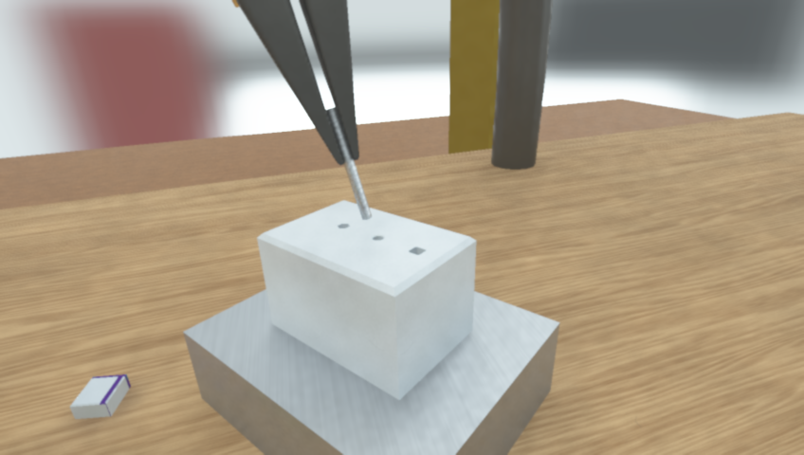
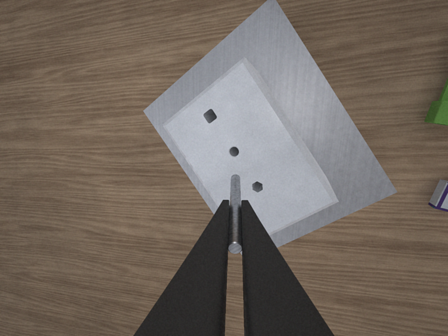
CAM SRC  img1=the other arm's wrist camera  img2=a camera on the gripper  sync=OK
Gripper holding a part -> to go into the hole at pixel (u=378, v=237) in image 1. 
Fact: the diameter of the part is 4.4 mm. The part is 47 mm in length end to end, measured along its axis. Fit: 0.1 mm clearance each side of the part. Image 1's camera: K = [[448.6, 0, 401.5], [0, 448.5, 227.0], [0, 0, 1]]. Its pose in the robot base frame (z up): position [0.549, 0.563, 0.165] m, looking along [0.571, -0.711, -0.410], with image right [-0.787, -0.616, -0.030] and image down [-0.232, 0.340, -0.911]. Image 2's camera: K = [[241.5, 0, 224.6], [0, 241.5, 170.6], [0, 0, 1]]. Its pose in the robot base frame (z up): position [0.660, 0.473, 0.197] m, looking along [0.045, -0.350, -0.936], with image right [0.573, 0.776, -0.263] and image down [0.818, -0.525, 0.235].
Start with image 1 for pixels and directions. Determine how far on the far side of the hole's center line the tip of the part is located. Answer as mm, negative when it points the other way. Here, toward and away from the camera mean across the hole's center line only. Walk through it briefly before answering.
Image 1: tip at (367, 218), hole at (378, 237)
Image 2: tip at (235, 178), hole at (233, 151)
Let g be the gap along the axis, d the offset away from image 1's camera, and s the offset to the right in image 1
s ≈ -3.9 mm
In image 1 it looks 8.5 mm out along the axis: 0.9 g + 0.43 d + 0.01 s = 8.5
In image 2 it looks 10.5 mm across the axis (down is positive): 0.68 d - 0.73 s = 10.5
Solving: g = 4.1 mm, d = 11.3 mm
Final answer: 11.3
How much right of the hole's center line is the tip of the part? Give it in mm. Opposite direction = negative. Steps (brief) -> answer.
Tip at (367, 218), hole at (378, 237)
Gap along the axis ≈ 4.1 mm
Pushed straight in, it lands at (368, 227)
Its miss has a component of 9.4 px left
Scale that way ≈ 2.4 px/mm
Offset = 9.4 / 2.4 = 3.9 mm
Final answer: -3.9
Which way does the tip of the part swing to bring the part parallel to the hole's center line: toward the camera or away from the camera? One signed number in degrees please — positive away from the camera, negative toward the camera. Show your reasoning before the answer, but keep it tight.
If it were straight, the part would be seen about 67° from end-on
It's seen about 75° from end-on
Its back end leans 75 - 67 = 8° away from the camera, so its tip points toward the camera
Final answer: 8
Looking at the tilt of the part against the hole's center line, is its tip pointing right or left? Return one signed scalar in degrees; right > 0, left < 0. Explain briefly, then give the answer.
Tip at (367, 218)
30 mm back along its center line: (344, 150)
If it were straight, that would be at (362, 148)
The difference has a component of 18.3 px left
At about 2.5 px/mm, that's 18.3 / 2.5 = 7.3 mm
Its back end leans asin(7.3 / 30) = 14° that way, so its tip points right
Final answer: 14
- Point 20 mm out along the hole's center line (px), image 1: (375, 191)
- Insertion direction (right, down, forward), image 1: [0.03, 0.91, 0.41]
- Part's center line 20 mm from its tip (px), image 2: (235, 200)
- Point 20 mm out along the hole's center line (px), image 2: (222, 160)
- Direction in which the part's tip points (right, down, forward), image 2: [0.04, -0.40, 0.92]
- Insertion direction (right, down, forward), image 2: [0.26, -0.24, 0.94]
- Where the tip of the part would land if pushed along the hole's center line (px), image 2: (237, 176)
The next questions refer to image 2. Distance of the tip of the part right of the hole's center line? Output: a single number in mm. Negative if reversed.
1.8
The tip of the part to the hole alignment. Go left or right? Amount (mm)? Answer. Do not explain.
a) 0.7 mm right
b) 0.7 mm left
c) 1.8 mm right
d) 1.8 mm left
d
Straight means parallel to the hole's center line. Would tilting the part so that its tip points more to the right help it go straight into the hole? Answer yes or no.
yes
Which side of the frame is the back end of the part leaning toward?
Right
